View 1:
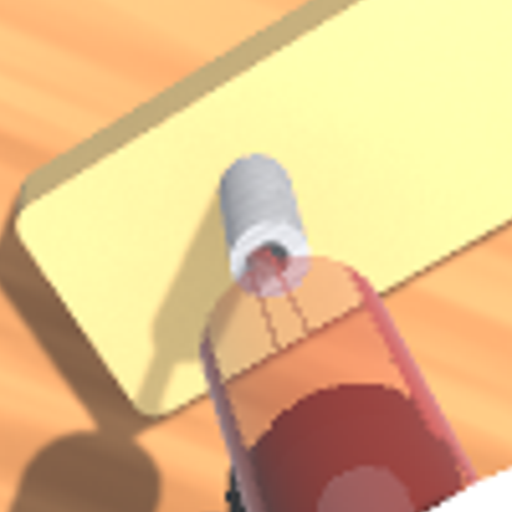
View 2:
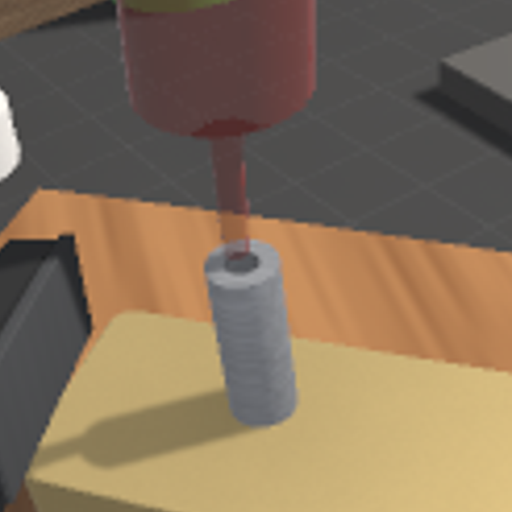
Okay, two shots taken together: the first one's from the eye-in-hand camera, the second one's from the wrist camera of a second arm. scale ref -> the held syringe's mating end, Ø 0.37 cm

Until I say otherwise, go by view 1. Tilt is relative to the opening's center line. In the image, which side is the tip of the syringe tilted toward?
Left
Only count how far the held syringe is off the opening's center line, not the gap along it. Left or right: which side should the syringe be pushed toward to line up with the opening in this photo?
right
